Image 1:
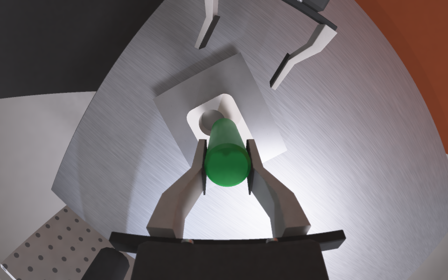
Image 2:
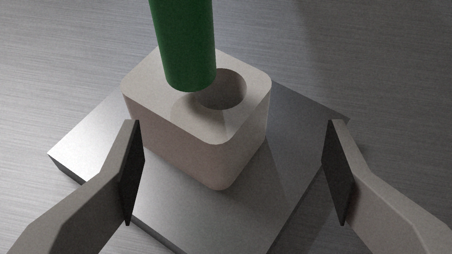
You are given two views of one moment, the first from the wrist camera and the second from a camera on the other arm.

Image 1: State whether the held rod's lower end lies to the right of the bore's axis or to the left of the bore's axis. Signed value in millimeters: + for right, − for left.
13.1
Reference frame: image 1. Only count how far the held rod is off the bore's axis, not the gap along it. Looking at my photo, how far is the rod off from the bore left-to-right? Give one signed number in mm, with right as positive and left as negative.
+13.1 mm
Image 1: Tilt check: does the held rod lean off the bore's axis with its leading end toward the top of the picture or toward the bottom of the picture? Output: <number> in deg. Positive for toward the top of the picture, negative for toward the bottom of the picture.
0.9
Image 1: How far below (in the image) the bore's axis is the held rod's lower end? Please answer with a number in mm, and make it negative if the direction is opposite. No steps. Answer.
6.1
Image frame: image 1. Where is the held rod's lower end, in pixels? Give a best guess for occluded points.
[224, 130]
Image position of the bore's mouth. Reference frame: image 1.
[212, 123]
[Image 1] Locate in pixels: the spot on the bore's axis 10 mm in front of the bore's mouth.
[211, 124]
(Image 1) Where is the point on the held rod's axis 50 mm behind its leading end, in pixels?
[225, 142]
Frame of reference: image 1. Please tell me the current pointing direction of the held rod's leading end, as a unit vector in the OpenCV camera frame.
[-0.01, -0.24, 0.97]
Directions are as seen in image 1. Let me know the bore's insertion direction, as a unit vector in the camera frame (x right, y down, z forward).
[0.00, -0.23, 0.97]
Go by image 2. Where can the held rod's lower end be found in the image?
[191, 75]
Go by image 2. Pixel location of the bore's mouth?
[219, 88]
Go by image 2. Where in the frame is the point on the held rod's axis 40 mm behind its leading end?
[182, 12]
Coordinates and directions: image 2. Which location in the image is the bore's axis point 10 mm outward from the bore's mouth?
[219, 75]
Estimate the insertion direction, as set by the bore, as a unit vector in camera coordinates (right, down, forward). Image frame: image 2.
[0.02, 0.56, 0.83]
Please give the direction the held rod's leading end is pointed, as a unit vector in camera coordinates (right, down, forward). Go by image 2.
[0.03, 0.57, 0.82]
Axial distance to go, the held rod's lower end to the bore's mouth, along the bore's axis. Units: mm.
11.8 mm
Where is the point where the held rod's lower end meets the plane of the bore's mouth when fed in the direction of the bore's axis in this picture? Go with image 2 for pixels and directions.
[193, 89]
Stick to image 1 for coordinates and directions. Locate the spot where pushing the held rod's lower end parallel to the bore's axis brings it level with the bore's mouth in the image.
[224, 128]
